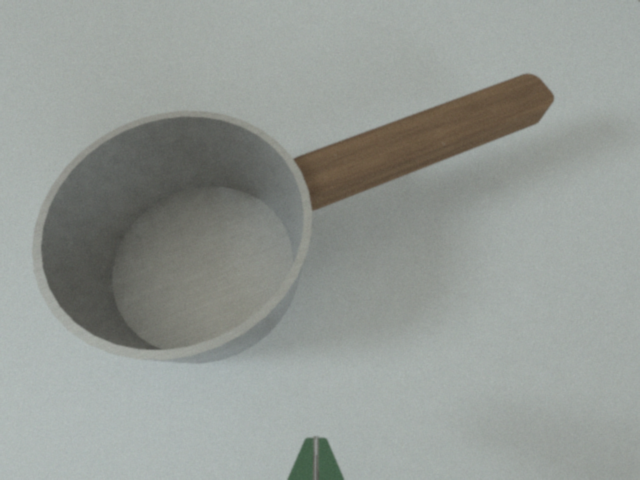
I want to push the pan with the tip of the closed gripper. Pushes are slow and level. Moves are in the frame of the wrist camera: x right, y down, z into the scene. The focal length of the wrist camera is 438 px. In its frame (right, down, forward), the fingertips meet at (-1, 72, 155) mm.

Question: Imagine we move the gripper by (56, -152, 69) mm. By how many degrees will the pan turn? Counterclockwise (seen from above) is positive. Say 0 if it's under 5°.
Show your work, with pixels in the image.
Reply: The push goes from (316, 444) to (426, 82).
In the image, it goes mostly up.
The center of mass is at (216, 241). Projected to the push's height, it's at (204, 217).
The push's line passes right of the center of mass.
Pushing up, right of the center of mass, turns it counterclockwise.
Answer: 18

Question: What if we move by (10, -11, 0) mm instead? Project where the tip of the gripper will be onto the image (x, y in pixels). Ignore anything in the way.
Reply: (343, 412)

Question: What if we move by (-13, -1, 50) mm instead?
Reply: (289, 391)

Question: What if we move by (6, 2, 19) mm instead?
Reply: (331, 426)

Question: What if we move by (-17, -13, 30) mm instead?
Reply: (277, 379)

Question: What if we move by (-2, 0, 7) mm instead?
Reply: (309, 435)
